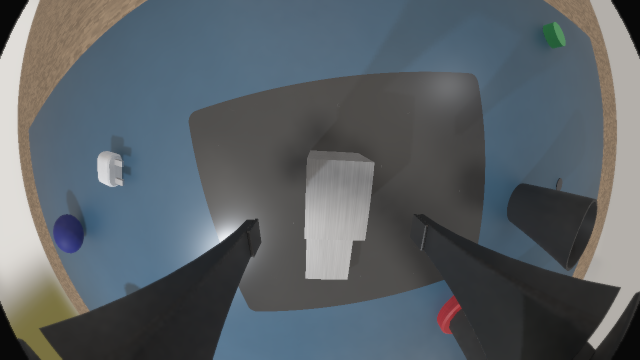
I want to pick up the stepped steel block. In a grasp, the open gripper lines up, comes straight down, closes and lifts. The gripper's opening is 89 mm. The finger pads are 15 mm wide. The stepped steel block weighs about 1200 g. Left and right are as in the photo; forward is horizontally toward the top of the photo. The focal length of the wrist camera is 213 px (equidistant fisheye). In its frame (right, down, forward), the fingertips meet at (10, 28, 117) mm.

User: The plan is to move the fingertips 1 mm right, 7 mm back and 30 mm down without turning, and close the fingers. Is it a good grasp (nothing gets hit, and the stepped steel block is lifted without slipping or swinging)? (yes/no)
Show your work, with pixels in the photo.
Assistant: Open fingertips: (272, 220) and (395, 216)
Their height above the table: 39 mm
Way in: clear.
The fingers overlap it by 14 mm from their tips.
Width at the pads: 41 mm
Once gripped, the pads press on it head-on.
Weight: about 1200 g
Center of mass: (333, 207), 4 mm horizontally from the middle of where it's gripped
The pads can hold that.
Answer: yes

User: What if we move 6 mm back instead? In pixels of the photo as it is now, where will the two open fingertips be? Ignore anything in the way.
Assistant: (261, 239) and (409, 234)

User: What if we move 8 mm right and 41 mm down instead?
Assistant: (284, 206) and (400, 202)

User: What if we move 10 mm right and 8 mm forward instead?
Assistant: (275, 219) and (426, 213)
